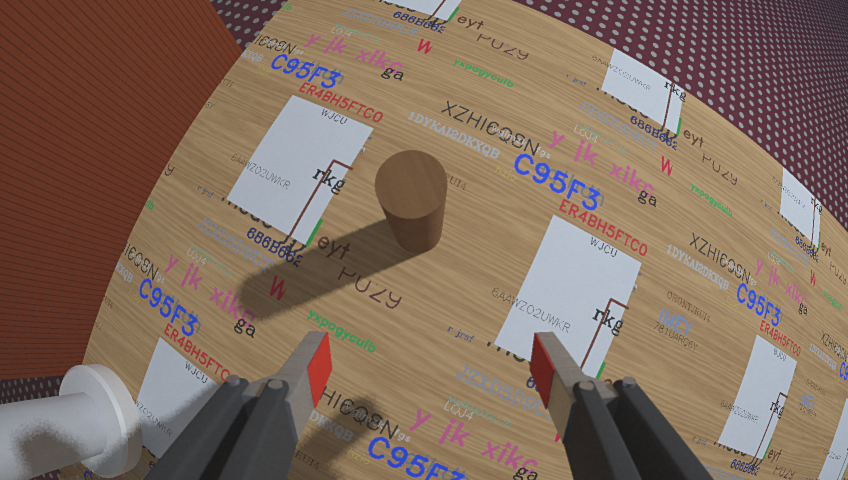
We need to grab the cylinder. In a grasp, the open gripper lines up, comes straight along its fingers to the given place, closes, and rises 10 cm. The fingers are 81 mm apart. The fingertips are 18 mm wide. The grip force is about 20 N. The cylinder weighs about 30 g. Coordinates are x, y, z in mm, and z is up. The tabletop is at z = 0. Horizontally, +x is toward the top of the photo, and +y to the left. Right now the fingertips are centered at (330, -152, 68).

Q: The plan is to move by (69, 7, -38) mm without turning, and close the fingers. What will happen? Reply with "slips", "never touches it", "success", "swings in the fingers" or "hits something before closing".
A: success

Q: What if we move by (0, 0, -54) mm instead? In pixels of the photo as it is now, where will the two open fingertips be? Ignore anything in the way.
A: (356, 342) and (506, 342)
